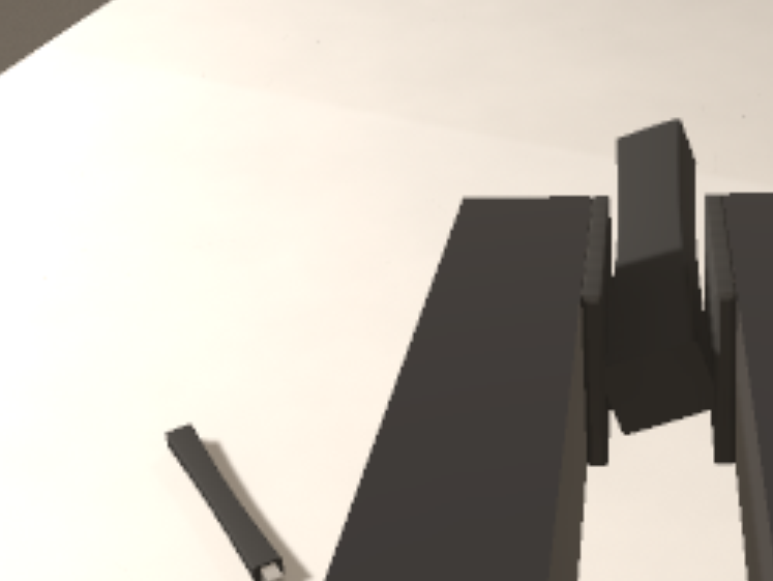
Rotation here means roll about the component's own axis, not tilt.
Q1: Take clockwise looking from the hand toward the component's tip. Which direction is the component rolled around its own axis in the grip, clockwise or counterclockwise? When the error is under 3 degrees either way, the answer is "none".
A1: Counterclockwise

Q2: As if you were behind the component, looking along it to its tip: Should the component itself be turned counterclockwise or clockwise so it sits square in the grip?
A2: Clockwise
